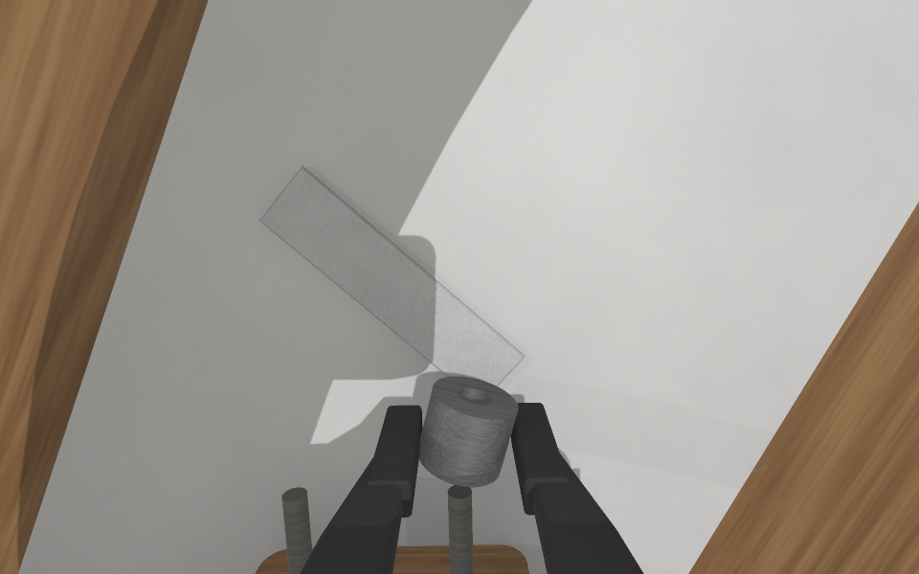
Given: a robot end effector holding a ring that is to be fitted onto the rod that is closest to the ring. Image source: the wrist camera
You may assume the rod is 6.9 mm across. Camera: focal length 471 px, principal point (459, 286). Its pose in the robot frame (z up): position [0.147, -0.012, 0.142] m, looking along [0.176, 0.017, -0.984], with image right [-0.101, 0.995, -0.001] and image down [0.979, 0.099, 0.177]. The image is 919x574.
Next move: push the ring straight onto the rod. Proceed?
No. Swing the ring's tail end 14° left and 3° to the far side, pivoting on its leading end. Then push it straight on.
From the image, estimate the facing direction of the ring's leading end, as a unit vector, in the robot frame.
[0.99, -0.13, -0.04]
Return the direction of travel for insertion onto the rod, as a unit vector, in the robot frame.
[0.99, 0.12, 0.00]
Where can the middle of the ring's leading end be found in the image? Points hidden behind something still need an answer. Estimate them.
(458, 459)
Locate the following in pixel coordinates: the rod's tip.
(459, 491)
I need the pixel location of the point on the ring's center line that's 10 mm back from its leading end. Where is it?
(467, 428)
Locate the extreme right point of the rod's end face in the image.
(471, 491)
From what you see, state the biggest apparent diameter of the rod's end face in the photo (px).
24
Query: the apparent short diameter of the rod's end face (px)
14
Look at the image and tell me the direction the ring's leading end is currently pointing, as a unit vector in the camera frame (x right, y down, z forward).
[-0.23, 0.95, 0.21]
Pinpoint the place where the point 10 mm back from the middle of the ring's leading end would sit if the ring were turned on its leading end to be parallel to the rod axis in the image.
(458, 426)
